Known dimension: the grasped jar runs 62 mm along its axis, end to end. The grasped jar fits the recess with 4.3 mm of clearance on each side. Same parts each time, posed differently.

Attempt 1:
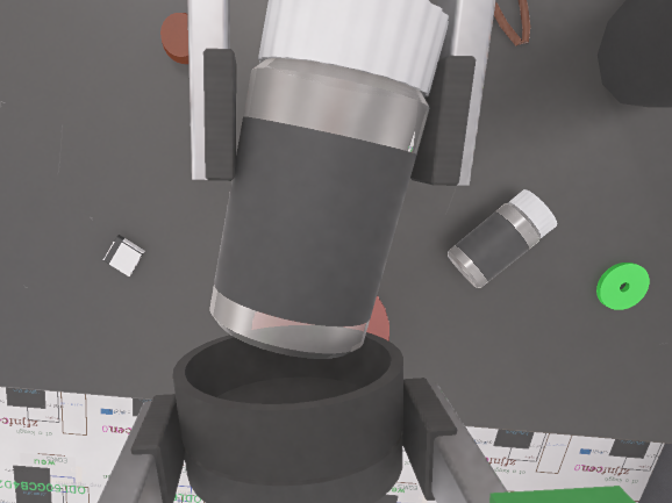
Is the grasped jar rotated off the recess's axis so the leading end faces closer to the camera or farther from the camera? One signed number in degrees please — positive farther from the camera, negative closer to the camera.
1
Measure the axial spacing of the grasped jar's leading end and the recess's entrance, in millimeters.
4.2 mm

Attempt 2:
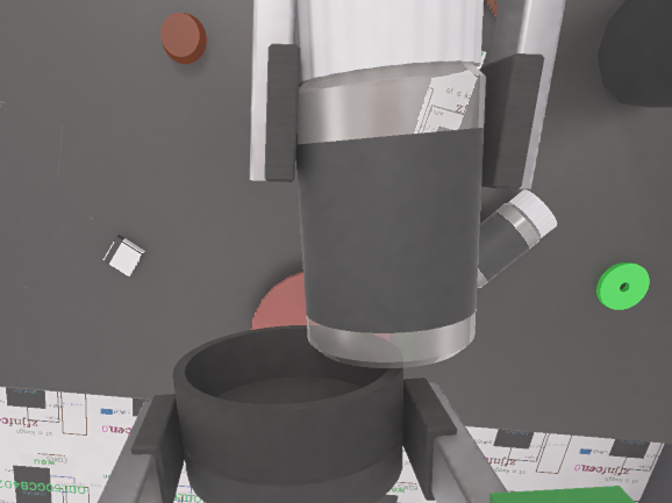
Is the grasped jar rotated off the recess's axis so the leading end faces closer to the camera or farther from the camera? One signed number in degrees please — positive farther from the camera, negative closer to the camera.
0
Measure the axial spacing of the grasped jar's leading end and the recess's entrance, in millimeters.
1.7 mm

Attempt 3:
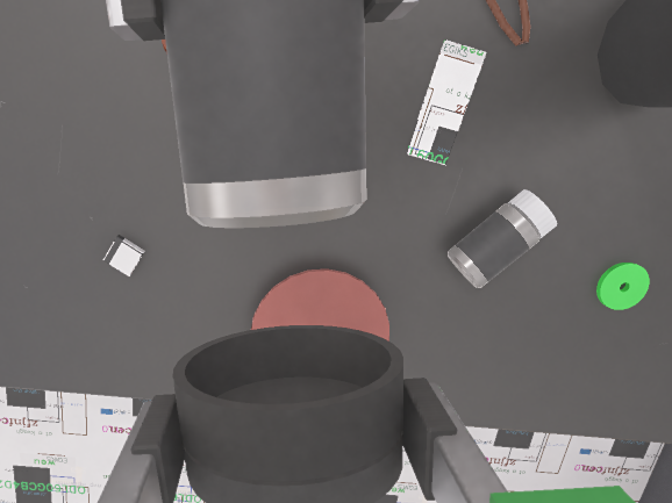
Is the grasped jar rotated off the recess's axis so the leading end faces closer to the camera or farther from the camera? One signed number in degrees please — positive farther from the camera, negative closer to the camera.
0
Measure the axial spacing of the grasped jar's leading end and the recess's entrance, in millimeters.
29.2 mm

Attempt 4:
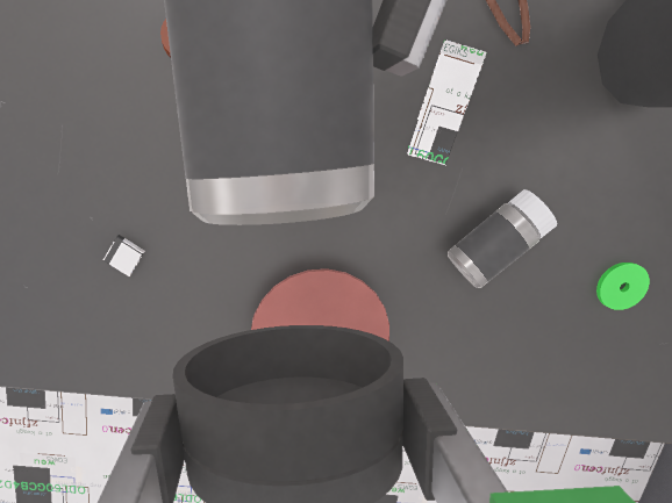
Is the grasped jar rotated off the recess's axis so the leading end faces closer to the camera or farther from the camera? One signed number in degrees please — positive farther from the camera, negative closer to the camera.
0
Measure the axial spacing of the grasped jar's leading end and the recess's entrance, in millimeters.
30.0 mm

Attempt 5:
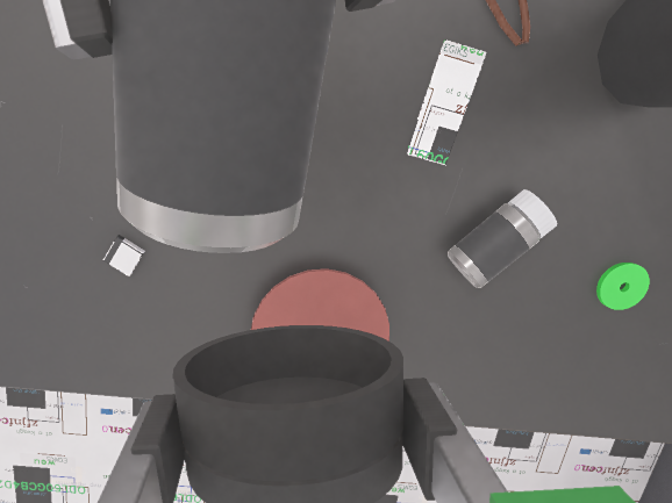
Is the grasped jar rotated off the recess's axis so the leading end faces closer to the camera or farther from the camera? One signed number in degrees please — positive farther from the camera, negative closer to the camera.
17
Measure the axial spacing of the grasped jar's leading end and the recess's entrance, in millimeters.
30.0 mm

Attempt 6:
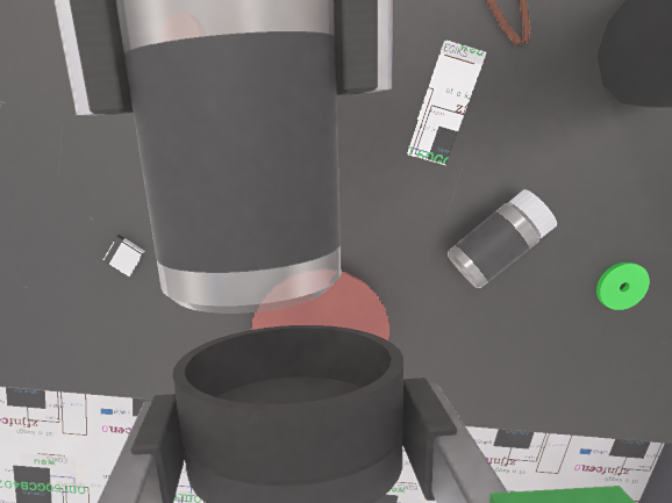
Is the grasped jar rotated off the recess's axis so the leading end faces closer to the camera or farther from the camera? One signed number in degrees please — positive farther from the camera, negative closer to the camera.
3
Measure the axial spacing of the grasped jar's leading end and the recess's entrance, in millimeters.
17.0 mm

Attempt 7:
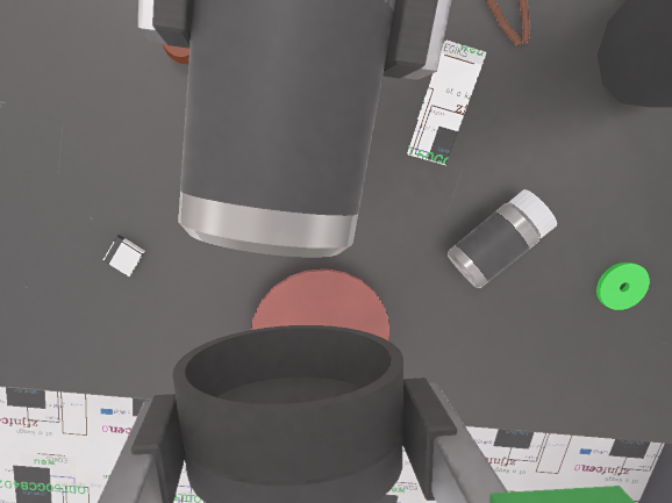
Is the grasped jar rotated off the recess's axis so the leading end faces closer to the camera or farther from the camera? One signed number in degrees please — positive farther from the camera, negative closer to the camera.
0
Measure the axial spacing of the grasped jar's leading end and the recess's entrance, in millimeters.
24.7 mm
